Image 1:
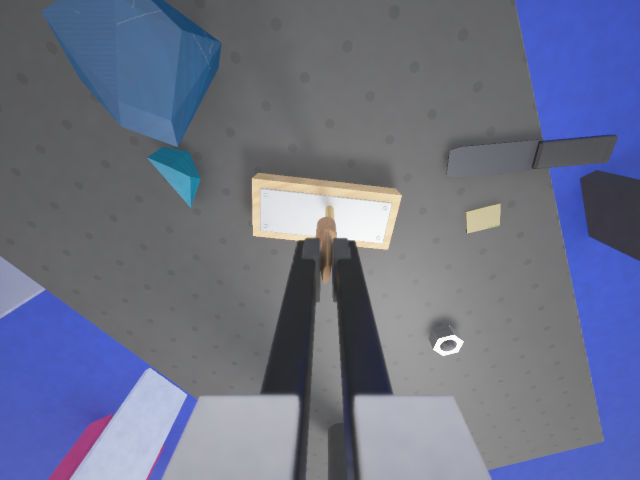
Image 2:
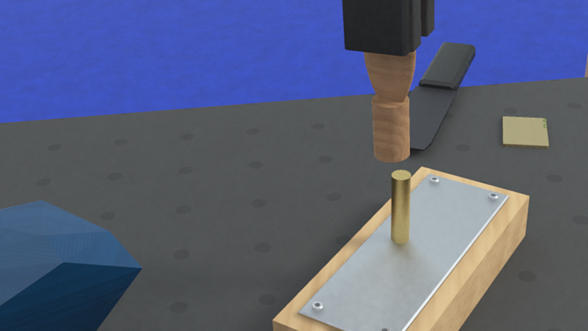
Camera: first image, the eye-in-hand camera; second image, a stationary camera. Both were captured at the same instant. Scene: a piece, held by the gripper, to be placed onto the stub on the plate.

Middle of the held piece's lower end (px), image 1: [326, 225]
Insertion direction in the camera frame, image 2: [0.05, 0.86, 0.51]
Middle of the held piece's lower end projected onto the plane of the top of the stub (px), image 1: [326, 220]
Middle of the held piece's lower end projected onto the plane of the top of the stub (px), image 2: [391, 176]
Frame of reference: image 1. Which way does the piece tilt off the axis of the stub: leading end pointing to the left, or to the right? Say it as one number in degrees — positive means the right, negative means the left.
-0.1
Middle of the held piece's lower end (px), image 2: [391, 154]
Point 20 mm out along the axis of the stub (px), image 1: [330, 235]
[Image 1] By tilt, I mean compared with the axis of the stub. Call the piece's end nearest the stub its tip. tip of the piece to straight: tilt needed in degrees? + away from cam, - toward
-2.1°
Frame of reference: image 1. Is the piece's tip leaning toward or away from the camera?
It's leaning away from the camera.
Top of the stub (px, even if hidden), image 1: [330, 223]
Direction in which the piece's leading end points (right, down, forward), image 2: [0.08, 0.86, 0.50]
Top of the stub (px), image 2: [401, 174]
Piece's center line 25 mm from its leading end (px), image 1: [326, 240]
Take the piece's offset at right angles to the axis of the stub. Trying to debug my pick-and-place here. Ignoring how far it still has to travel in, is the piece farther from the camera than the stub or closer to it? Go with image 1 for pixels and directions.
Closer
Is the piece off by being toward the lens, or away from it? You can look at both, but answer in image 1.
Toward the lens, 3.1 mm.
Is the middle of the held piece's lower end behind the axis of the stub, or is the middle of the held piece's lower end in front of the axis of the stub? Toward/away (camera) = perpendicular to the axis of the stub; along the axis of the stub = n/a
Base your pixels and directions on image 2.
In front
